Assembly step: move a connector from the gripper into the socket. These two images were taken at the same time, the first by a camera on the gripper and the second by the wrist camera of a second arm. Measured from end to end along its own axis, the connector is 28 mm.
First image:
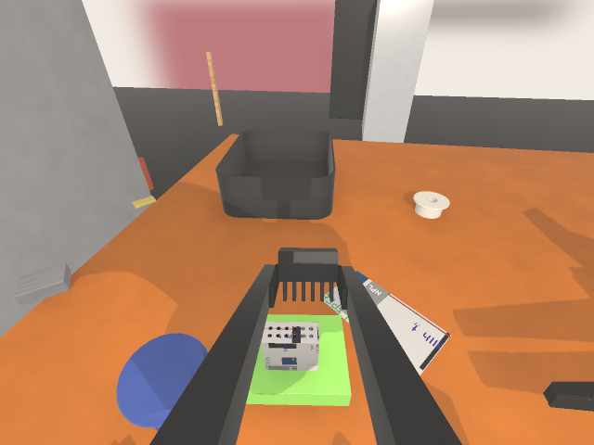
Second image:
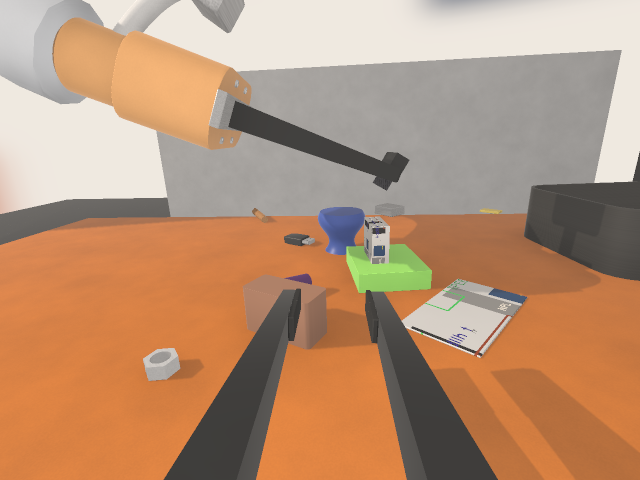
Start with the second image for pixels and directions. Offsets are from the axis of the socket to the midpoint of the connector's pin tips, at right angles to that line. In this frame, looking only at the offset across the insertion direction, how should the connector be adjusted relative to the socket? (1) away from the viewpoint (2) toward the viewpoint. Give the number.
1
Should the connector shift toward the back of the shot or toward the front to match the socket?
Toward the back
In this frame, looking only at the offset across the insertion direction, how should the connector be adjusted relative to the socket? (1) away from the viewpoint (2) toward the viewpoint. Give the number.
1
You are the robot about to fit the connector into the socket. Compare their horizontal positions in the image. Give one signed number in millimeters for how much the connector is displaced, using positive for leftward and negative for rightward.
-1.9 mm
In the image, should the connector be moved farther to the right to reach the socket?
No
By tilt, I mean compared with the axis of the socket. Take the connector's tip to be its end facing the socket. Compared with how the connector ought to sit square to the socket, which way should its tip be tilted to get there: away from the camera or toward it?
Away from the camera
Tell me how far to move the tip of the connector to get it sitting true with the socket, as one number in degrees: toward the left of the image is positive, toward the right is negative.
-30°
